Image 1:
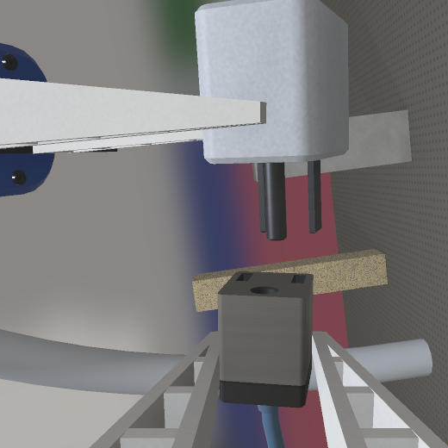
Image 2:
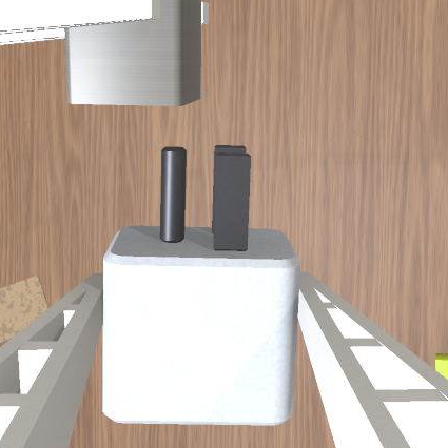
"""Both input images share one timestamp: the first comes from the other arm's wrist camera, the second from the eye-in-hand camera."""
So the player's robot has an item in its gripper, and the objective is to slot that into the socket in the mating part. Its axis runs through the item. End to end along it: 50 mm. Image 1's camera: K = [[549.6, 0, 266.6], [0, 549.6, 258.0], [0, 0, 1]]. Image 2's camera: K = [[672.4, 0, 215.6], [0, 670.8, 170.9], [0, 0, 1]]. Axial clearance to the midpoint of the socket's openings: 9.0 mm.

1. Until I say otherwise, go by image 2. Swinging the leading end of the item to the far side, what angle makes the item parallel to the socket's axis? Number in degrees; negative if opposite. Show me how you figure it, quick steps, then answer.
Leading end at [205, 148]
30 mm back along its center line: [200, 299]
If it were straight, that would be at [204, 297]
The difference has a component of 2.0 px to the near side
At about 1.88 px/mm, that's 2.0 / 1.88 = 1.1 mm
Its back end leans asin(1.1 / 30) = 2° that way, so its leading end points to the far side
Final answer: -2
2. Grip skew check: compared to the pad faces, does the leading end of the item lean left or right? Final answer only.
right
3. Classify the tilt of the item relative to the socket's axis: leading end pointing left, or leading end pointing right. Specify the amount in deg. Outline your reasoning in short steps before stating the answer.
Leading end at [205, 148]
30 mm back along its center line: [200, 299]
If it were straight, that would be at [204, 297]
The difference has a component of 3.8 px left
At about 5.04 px/mm, that's 3.8 / 5.04 = 0.8 mm
Its back end leans asin(0.8 / 30) = 2° that way, so its leading end points right
Final answer: right, 2°
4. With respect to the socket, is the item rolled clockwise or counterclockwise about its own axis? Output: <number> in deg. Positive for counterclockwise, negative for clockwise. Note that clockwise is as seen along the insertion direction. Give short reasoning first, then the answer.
Across its leading end, its midline runs from [161, 147] to [247, 149]
Matched to the socket, that would run from [163, 146] to [247, 150]
So it's rolled about 11° clockwise
Final answer: -11
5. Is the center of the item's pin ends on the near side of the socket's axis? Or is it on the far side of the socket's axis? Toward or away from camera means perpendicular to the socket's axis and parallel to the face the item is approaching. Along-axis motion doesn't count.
near side
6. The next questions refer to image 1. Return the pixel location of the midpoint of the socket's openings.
[268, 283]
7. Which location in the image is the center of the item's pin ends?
[284, 234]
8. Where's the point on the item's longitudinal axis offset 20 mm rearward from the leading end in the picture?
[281, 150]
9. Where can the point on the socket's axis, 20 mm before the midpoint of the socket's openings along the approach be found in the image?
[268, 194]
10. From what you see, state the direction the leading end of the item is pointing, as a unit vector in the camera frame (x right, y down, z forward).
[0.04, 0.98, 0.22]
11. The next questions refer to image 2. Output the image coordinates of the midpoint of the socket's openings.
[137, 100]
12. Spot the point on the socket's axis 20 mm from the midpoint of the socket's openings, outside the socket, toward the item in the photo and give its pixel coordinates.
[138, 203]
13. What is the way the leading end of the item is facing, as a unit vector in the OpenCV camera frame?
[0.03, -0.99, -0.15]
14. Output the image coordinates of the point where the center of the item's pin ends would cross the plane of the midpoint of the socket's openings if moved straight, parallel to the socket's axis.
[205, 101]
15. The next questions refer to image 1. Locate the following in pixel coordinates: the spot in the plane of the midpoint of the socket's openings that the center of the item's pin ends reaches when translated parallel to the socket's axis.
[284, 270]
